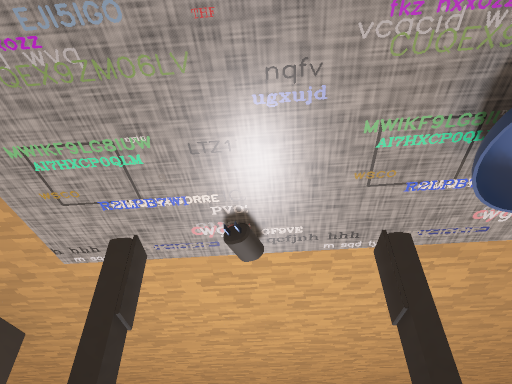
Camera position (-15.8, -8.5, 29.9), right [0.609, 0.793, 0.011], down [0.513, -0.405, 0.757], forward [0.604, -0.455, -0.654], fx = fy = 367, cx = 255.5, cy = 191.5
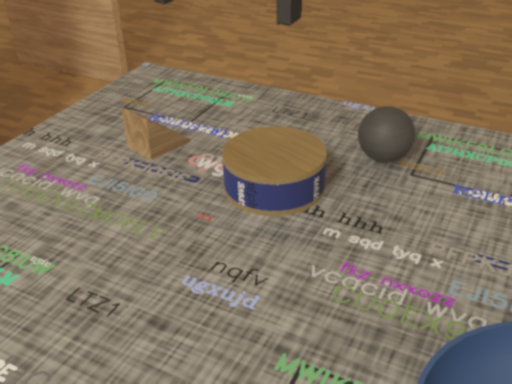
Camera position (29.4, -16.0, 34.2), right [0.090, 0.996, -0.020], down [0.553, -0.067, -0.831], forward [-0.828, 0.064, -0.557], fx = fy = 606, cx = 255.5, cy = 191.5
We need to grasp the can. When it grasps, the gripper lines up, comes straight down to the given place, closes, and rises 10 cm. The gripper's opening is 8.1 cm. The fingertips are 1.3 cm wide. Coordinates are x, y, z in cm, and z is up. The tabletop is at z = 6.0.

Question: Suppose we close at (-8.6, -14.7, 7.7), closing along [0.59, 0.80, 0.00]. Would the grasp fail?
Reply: Yes.
